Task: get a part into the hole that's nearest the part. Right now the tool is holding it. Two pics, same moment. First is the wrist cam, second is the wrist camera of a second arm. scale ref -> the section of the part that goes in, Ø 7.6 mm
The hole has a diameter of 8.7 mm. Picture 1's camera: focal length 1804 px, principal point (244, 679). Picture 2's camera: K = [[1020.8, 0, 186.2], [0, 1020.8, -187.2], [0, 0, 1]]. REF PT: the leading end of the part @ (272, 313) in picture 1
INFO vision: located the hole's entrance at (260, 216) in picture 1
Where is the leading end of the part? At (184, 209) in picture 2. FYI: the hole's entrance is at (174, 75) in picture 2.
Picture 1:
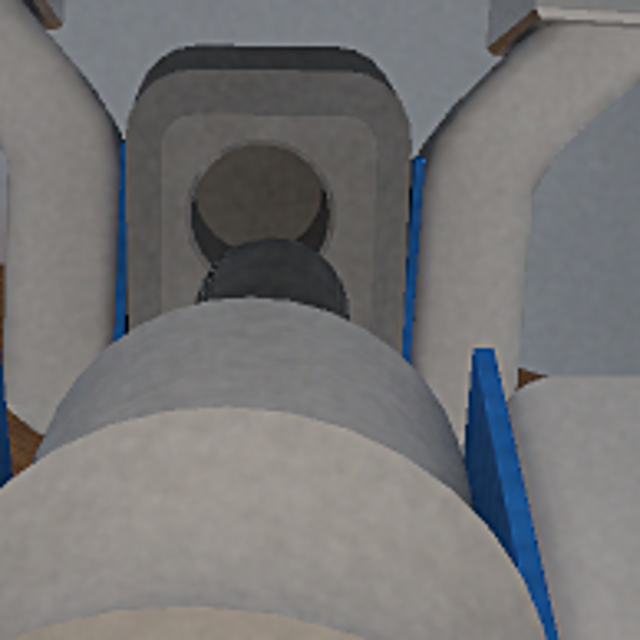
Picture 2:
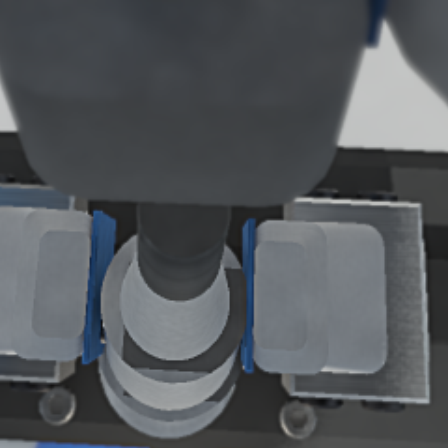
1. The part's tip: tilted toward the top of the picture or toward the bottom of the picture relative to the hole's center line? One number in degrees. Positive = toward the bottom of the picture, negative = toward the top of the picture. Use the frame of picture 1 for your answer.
0
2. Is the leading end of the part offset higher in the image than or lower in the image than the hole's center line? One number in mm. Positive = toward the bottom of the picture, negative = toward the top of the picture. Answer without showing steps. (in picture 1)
0
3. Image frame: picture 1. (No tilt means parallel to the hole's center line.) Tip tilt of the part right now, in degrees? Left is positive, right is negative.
-2°
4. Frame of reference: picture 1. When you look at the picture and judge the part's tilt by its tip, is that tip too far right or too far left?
The tip is too far right.
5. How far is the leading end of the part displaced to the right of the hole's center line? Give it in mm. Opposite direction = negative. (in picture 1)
0
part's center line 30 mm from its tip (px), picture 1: (249, 524)
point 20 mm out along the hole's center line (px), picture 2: (179, 185)
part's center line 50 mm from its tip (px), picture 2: (170, 343)
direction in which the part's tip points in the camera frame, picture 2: [0.03, -0.62, -0.78]
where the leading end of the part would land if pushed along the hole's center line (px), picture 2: (179, 77)
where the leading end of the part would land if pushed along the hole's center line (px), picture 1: (265, 214)
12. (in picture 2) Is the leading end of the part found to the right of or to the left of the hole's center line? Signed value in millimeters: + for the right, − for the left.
0
